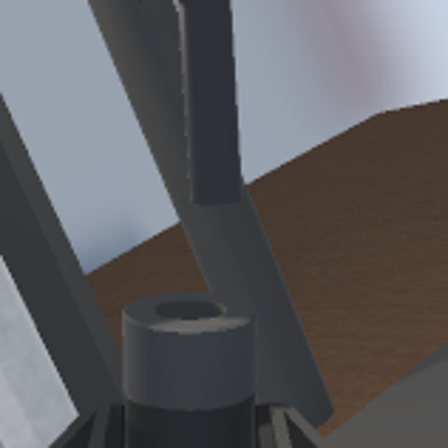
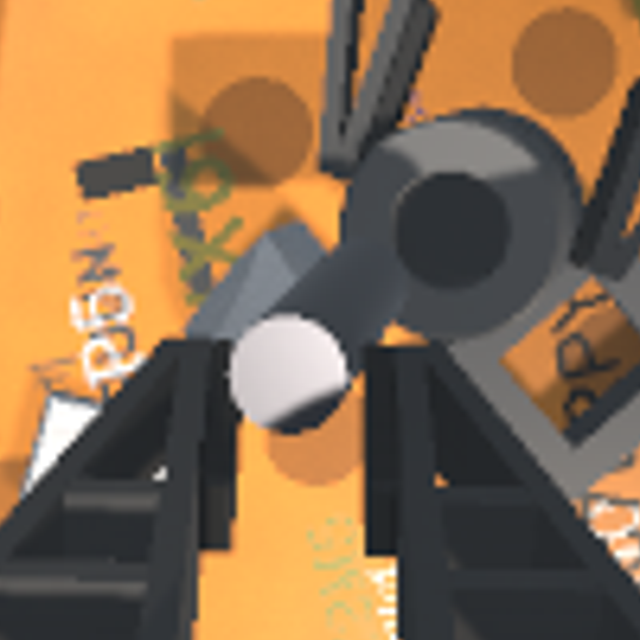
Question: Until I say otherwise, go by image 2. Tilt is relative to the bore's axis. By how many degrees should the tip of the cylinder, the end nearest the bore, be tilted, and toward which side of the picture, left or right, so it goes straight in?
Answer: 3° to the right
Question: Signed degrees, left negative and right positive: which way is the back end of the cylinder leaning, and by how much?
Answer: +3°
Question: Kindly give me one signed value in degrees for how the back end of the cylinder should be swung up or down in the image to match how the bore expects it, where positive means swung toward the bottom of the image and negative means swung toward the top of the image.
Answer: -2°
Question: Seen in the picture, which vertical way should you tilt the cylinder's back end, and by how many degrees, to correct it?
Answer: Up, 2°
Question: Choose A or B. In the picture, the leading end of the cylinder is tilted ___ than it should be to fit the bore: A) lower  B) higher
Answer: B
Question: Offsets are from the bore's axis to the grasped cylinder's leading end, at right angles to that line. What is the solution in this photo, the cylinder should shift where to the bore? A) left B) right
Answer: B
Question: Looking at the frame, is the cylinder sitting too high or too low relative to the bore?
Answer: Too low
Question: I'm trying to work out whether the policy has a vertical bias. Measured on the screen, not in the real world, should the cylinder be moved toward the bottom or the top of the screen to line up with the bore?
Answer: Top
